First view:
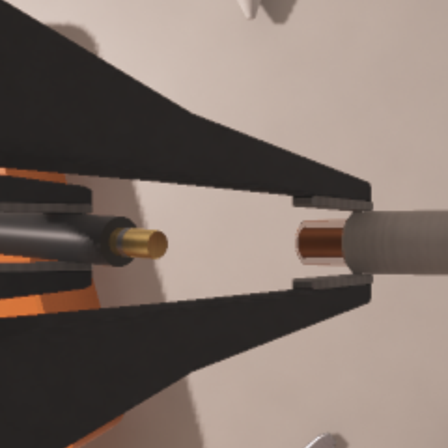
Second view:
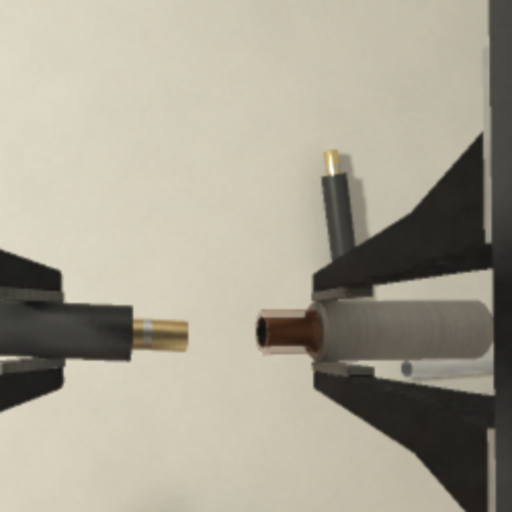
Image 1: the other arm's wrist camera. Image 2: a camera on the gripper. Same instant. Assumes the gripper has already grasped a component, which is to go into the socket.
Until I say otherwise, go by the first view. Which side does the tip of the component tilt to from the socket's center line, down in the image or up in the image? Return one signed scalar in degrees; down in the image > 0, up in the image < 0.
3

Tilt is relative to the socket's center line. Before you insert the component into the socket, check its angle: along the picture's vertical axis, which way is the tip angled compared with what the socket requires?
Down

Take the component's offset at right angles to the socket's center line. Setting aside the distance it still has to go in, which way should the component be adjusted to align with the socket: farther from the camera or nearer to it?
Farther

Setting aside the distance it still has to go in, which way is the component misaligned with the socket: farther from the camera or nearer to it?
Nearer

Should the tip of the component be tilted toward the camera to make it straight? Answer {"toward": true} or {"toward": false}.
{"toward": false}
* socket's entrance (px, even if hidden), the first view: [305, 242]
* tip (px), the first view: [157, 244]
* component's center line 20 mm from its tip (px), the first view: [82, 238]
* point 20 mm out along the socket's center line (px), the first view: [221, 242]
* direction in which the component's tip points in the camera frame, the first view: [0.89, 0.06, -0.44]
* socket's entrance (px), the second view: [261, 332]
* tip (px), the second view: [186, 336]
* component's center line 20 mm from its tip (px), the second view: [69, 331]
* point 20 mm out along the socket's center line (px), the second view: [162, 333]
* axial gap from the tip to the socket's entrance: 20.1 mm
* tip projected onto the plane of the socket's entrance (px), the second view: [301, 334]
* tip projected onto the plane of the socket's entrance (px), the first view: [251, 244]
